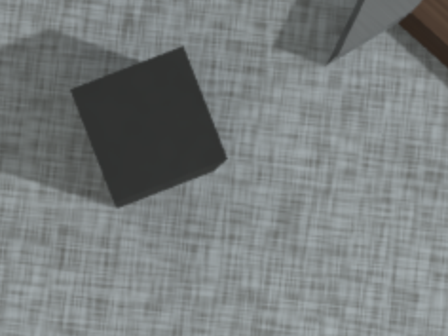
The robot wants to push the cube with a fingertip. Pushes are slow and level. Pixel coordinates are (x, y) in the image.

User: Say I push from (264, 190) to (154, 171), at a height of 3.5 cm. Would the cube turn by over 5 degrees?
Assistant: Yes
